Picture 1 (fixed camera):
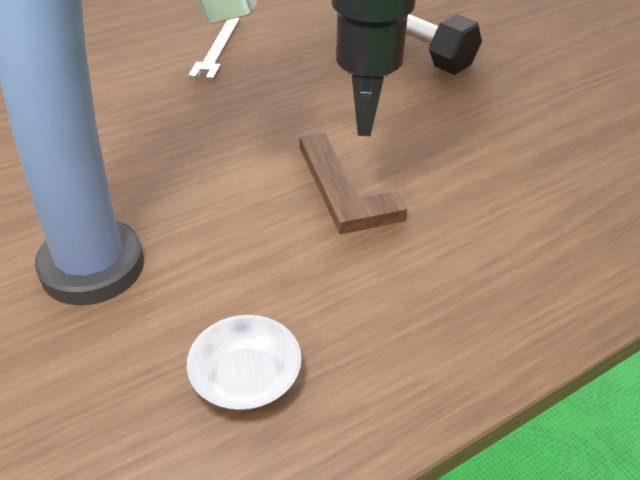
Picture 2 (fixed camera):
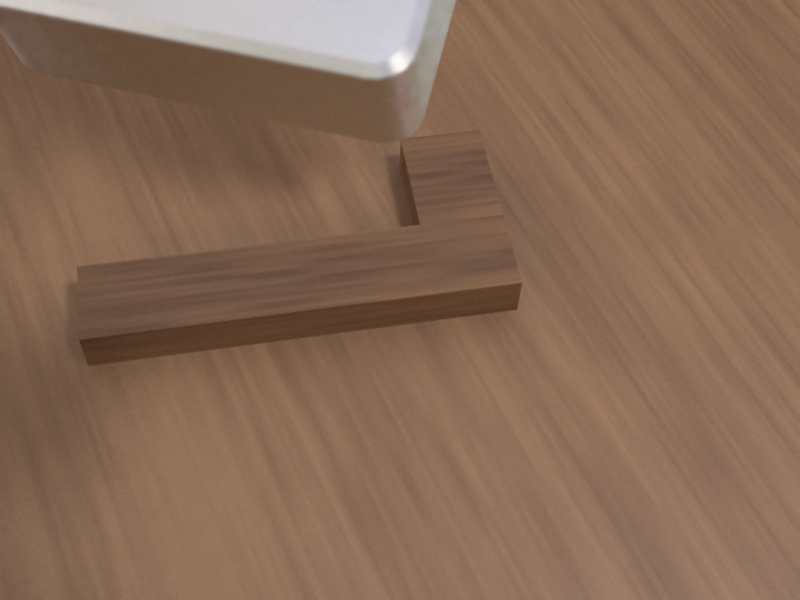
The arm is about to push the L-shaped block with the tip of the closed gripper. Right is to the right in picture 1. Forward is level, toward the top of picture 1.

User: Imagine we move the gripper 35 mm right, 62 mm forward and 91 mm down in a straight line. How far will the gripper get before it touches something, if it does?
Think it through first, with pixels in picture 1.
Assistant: Path of the gripper's tip: (364, 134) to (390, 171)
Height above the table: 83 mm to -8 mm
After 105 mm, a finger hits the table at (382, 167).
Answer: About 105 mm
